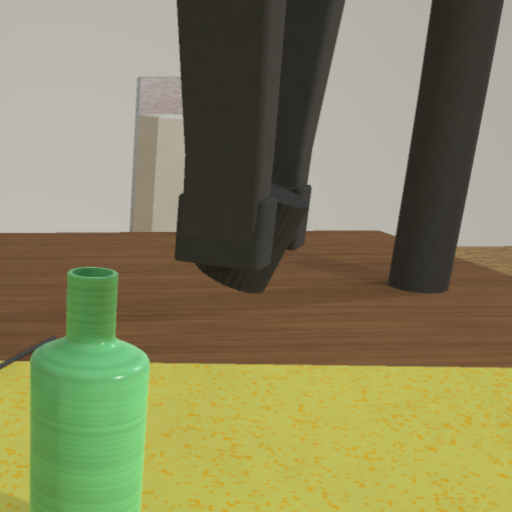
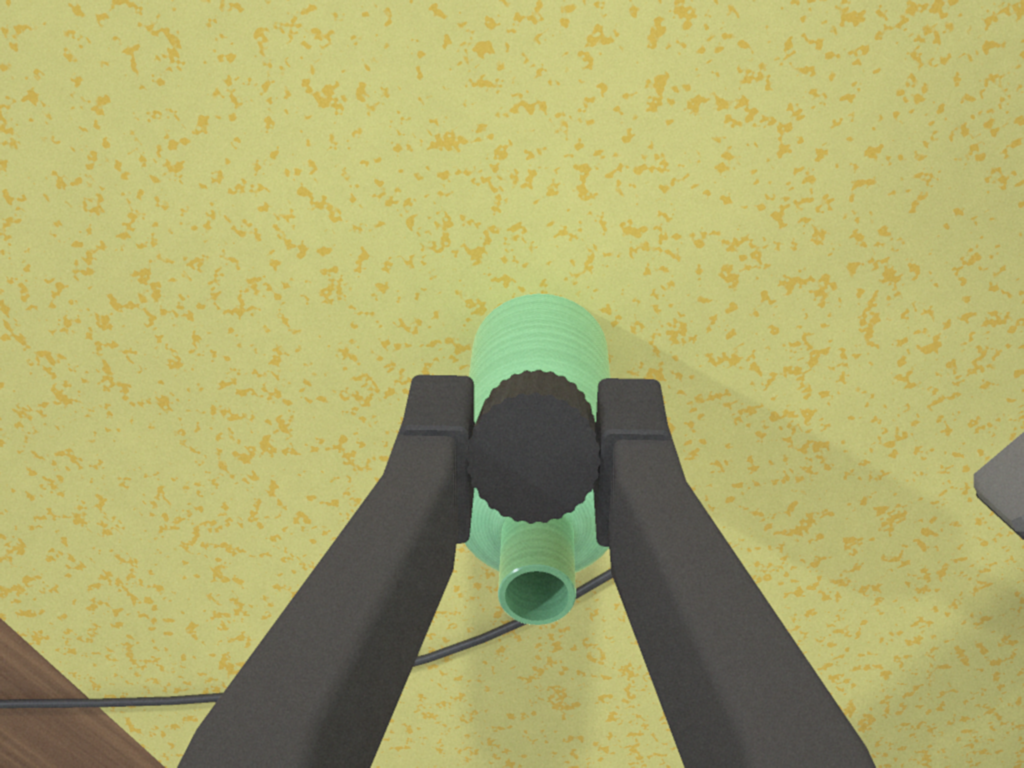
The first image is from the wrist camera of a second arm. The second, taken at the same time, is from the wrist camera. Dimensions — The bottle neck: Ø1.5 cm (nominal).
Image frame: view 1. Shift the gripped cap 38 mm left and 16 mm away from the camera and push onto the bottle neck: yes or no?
No. Tilt the gripped cap's rear end 19 degrees left and 8 degrees away from the camera, pivoting on its leading end. Then make that move, and guide it straight on.
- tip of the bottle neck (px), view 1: (92,272)
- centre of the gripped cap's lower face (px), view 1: (229,274)
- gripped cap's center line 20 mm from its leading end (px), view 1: (263,205)
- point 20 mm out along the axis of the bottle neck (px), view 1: (95,204)
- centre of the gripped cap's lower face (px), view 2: (536,427)
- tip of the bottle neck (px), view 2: (536,596)
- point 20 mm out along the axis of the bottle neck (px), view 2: (535,671)
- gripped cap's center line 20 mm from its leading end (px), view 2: (533,452)
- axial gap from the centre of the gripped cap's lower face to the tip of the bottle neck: 5 mm
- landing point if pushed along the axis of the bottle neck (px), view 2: (536,412)
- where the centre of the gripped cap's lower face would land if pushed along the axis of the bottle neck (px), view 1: (227,292)
